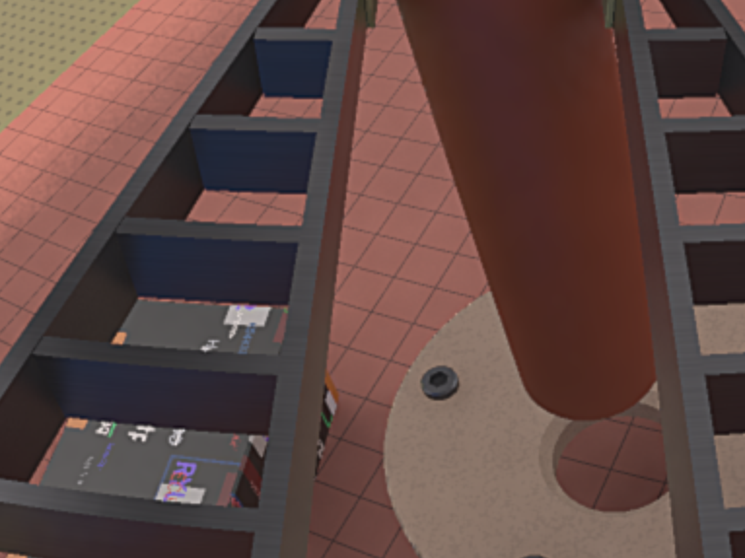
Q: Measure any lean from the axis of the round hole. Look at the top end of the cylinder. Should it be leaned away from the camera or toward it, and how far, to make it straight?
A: Away from the camera, 4 degrees
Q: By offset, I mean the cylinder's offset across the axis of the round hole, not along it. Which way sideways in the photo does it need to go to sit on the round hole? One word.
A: right
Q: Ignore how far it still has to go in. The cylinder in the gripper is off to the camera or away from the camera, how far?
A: To the camera, 1.3 mm.
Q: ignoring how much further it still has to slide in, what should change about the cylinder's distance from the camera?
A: make it farther
